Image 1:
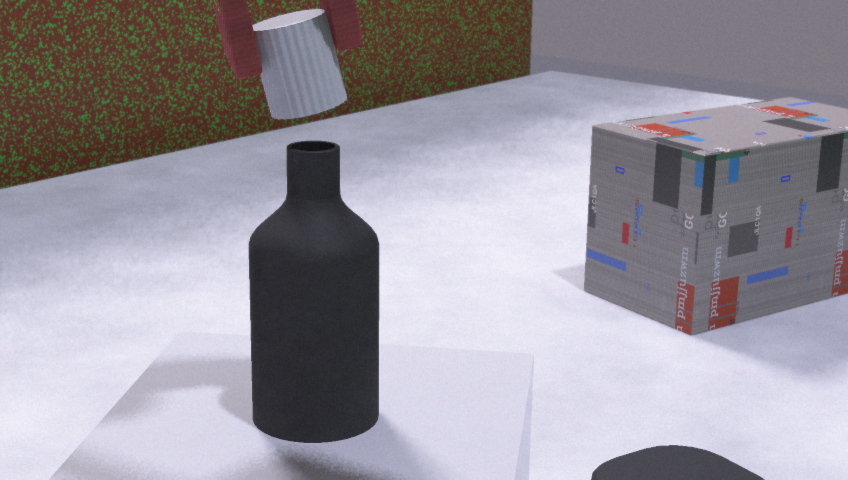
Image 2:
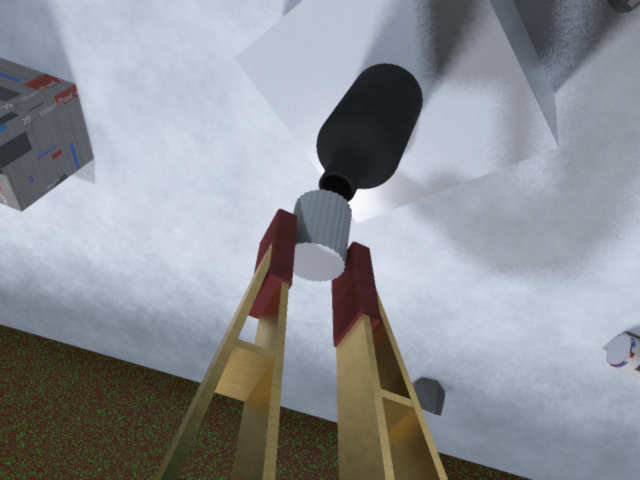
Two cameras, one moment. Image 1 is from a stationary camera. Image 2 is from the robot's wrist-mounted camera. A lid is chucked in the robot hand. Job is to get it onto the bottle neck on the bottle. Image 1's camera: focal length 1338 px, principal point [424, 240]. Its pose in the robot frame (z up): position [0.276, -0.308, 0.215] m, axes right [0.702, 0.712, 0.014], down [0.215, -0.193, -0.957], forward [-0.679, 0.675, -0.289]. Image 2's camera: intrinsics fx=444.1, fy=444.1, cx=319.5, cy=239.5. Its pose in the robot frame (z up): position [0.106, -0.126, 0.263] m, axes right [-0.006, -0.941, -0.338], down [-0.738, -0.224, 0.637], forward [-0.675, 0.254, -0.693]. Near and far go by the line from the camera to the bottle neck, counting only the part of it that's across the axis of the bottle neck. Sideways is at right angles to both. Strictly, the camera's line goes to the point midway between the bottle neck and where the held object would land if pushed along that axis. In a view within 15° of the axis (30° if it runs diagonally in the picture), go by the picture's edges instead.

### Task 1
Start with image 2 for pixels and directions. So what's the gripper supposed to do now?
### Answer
Tilt the lid's rear end 13° left and 3° toward the camera, pivoting on its leading end. Shift the lid 3.7 mm toward the camera. Then slide it straight on.

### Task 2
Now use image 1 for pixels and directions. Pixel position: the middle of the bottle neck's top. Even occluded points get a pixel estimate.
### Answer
[313, 146]

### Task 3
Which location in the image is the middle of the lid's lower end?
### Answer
[309, 106]

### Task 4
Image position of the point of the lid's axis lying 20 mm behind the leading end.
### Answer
[290, 33]

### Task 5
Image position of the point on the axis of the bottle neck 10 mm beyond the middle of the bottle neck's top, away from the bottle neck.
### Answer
[312, 108]

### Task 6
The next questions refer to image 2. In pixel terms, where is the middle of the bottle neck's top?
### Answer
[336, 188]

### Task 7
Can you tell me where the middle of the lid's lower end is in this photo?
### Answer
[323, 210]

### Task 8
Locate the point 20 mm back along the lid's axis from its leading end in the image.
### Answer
[314, 254]

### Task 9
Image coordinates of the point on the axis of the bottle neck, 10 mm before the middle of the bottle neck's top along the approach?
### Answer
[327, 204]

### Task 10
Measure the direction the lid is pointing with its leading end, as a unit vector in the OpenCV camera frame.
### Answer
[0.14, -0.76, 0.64]

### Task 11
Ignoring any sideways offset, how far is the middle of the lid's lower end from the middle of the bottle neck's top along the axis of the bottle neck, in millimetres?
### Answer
9.8 mm

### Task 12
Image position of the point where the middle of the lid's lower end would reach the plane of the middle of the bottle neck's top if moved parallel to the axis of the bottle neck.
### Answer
[332, 195]

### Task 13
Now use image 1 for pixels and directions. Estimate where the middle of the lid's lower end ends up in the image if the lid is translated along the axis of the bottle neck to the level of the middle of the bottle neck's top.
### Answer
[309, 143]
